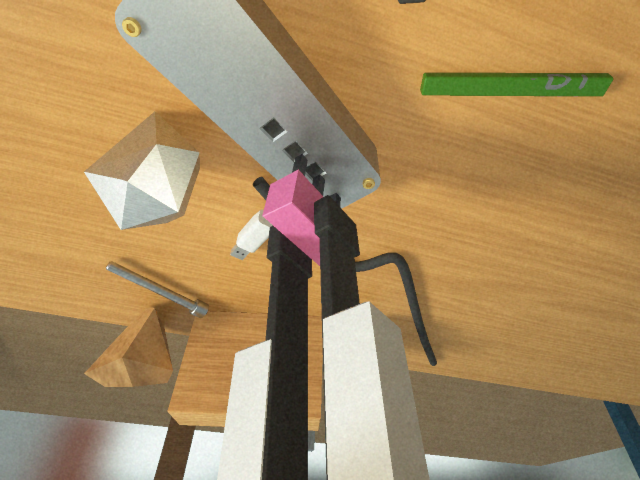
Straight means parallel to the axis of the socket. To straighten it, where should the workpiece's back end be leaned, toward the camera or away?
It should be leaned toward the camera.
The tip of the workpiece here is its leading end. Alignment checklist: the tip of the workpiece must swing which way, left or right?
left
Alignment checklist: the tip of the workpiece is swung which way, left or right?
right
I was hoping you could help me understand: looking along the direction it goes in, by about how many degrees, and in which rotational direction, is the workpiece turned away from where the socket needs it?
3° clockwise
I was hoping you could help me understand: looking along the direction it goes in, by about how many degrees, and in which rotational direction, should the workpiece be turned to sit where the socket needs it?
3° counterclockwise
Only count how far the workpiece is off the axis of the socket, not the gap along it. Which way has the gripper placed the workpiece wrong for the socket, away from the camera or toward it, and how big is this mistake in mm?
Away from the camera, 12 mm.
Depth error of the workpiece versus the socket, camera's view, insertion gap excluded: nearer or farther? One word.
farther
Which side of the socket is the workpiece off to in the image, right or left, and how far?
Right, 11 mm
